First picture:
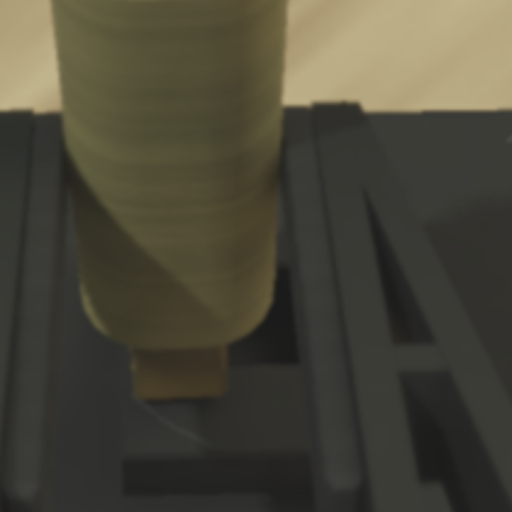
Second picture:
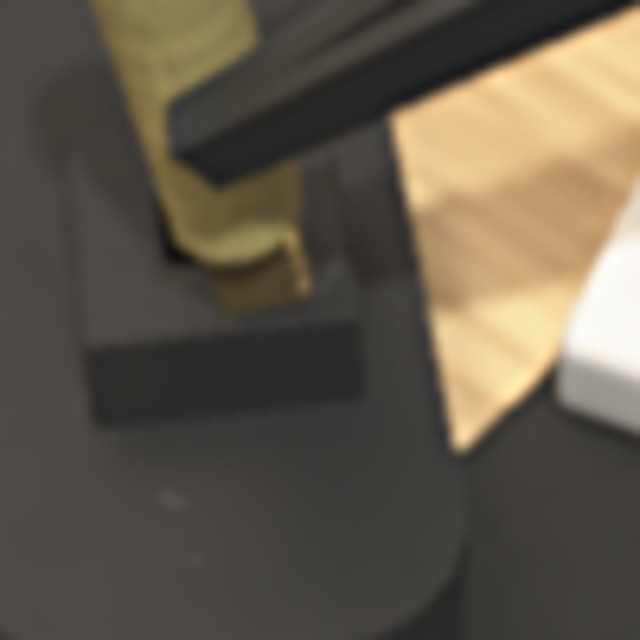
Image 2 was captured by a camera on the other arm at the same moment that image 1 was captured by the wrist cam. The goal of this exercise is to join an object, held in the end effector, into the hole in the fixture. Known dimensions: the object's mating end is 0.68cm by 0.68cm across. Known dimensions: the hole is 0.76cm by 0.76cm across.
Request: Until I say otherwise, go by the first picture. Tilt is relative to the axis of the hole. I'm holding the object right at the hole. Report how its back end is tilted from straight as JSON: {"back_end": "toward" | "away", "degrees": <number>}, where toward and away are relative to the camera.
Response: {"back_end": "away", "degrees": 10}
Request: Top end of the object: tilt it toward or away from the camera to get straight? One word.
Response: toward
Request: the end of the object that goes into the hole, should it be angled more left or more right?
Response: left
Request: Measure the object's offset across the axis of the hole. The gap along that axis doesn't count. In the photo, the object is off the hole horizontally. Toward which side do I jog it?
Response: The right side
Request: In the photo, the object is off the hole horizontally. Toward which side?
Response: The left side
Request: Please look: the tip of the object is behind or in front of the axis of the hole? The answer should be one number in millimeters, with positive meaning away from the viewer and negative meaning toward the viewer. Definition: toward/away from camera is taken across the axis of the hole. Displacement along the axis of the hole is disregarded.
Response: -4.2
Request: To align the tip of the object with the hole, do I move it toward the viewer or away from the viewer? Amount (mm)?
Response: Away, 4.2 mm
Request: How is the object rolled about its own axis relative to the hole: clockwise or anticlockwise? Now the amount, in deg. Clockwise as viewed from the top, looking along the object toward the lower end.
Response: Anticlockwise, 1°
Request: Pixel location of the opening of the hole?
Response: [264, 314]
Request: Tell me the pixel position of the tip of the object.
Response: [179, 358]
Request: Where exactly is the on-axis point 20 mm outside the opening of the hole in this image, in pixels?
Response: [279, 215]
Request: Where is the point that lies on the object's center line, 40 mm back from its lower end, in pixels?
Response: [170, 33]
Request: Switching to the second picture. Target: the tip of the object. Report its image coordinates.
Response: [262, 275]
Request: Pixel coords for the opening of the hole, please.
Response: [209, 223]
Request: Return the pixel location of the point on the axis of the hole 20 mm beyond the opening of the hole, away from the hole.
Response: [198, 50]
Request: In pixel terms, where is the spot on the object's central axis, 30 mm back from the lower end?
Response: [178, 24]
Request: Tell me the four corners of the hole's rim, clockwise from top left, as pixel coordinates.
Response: [156, 192], [251, 182], [262, 255], [165, 265]
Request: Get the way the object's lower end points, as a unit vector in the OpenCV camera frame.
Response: [0.15, 0.62, 0.77]
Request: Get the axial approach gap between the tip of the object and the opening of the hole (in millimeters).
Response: 0.7 mm
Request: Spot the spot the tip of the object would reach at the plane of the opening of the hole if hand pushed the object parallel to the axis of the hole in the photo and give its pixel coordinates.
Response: [262, 281]
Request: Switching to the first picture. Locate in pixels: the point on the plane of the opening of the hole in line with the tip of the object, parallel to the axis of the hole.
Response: [179, 361]
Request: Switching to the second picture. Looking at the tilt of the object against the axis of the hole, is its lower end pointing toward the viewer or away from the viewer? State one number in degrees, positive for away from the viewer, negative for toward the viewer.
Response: 2
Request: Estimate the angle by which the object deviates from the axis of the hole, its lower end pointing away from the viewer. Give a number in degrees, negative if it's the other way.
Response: 2
